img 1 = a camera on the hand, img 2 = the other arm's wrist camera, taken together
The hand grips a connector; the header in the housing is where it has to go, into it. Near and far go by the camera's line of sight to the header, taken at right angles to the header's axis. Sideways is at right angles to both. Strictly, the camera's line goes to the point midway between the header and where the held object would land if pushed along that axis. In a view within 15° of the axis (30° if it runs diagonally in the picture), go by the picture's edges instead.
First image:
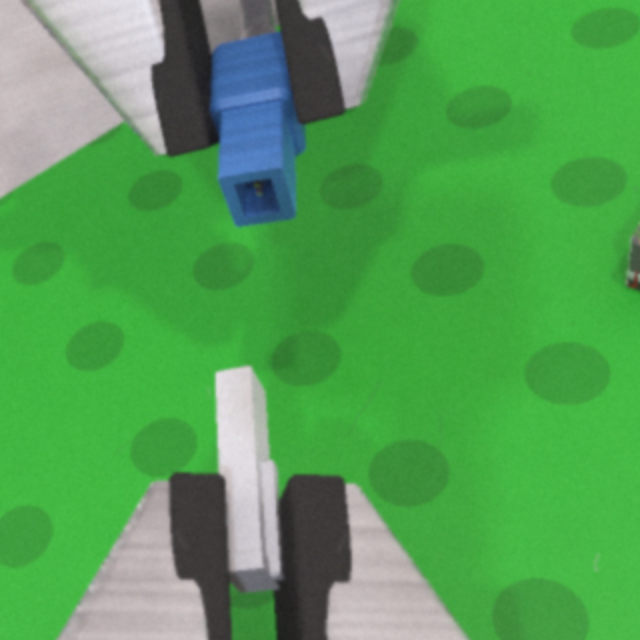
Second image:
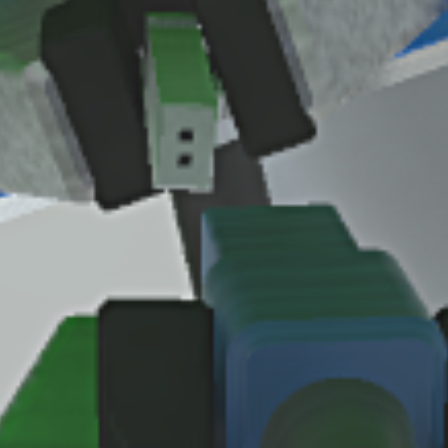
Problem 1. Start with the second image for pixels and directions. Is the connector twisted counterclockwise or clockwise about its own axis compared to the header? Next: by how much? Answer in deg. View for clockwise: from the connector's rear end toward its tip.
counterclockwise, 4°
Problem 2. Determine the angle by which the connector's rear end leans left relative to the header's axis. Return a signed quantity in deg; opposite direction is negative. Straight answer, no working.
-4
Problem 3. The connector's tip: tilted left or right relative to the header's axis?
left
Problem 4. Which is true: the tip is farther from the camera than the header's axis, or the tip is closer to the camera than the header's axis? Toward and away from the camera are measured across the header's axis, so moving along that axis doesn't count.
closer
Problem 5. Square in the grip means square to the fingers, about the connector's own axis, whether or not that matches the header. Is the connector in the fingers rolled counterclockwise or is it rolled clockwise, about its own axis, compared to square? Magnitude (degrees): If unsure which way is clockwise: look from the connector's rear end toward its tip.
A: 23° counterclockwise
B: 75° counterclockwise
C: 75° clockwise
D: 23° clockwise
A
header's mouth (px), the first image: (257, 198)
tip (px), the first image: (240, 380)
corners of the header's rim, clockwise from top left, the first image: (233, 184), (271, 178), (281, 212), (245, 218)
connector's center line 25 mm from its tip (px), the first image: (250, 568)
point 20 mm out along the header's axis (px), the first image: (256, 322)
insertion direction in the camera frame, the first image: [0.08, -0.90, 0.43]
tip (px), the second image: (185, 147)
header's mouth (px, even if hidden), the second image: (268, 288)
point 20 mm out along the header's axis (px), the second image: (226, 191)
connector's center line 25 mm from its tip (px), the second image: (171, 63)
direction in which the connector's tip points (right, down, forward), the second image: [-0.01, 0.33, -0.94]
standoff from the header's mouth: 27.7 mm
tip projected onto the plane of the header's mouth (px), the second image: (235, 273)
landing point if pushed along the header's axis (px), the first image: (244, 205)
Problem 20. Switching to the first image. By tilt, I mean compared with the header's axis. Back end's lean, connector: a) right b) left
a
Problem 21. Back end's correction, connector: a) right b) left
b
